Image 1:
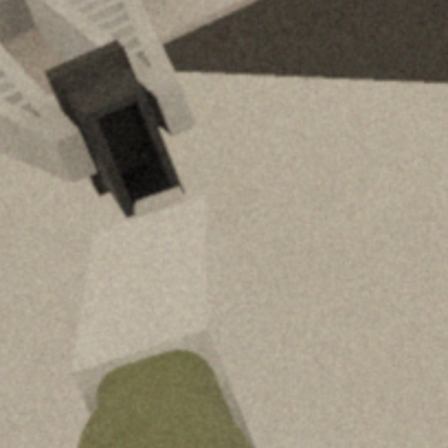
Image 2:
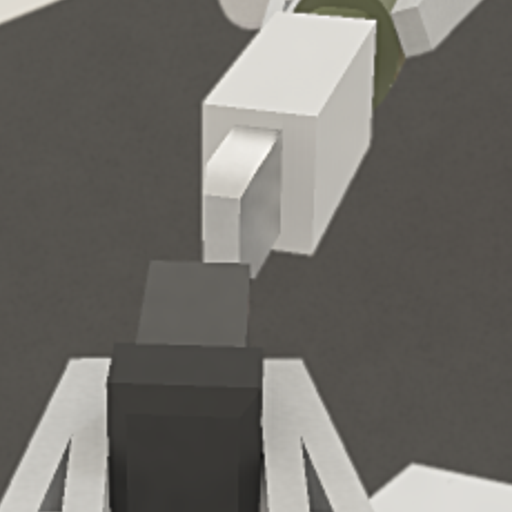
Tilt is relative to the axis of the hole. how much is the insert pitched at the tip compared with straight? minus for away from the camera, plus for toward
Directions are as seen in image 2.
-2°
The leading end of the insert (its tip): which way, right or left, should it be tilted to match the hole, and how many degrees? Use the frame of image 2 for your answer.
Right, 14°
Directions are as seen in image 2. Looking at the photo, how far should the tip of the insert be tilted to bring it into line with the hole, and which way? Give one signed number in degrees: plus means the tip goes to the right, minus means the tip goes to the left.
14°
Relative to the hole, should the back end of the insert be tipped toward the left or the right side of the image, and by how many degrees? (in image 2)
Toward the left side, 14 degrees
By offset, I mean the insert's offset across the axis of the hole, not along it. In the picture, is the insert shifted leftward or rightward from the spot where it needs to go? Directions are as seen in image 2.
It's shifted rightward.
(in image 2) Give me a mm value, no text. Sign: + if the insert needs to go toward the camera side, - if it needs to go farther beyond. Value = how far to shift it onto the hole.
2.4
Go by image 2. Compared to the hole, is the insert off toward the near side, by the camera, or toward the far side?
Toward the far side, 2.4 mm.
